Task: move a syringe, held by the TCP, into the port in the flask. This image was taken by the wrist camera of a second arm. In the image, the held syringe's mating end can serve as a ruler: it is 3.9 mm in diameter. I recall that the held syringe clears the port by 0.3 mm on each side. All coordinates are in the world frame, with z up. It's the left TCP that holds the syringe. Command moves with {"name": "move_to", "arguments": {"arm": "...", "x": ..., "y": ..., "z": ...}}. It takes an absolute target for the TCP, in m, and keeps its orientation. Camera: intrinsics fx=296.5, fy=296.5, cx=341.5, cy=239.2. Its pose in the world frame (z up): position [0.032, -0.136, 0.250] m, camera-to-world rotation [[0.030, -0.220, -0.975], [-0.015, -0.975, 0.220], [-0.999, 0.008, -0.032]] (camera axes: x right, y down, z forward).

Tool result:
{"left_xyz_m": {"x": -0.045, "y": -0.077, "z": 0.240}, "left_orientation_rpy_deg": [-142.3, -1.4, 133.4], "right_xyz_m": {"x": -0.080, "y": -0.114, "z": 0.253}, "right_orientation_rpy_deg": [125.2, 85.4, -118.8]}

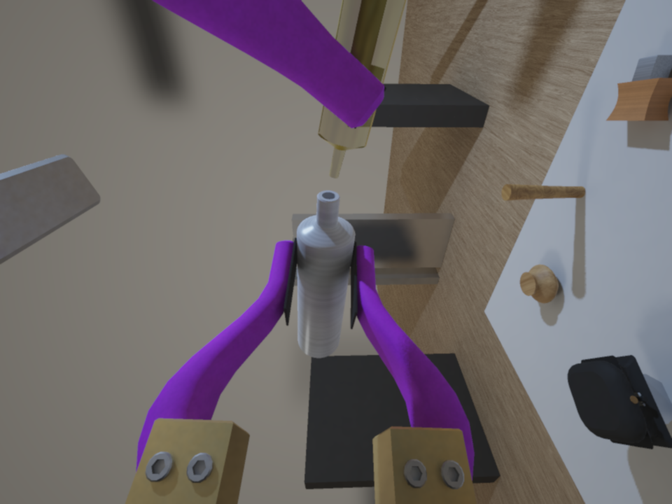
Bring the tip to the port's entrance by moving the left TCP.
{"name": "move_to", "arguments": {"arm": "left", "x": -0.045, "y": -0.084, "z": 0.242}}
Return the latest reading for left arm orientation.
[-142.3, -1.4, 133.4]
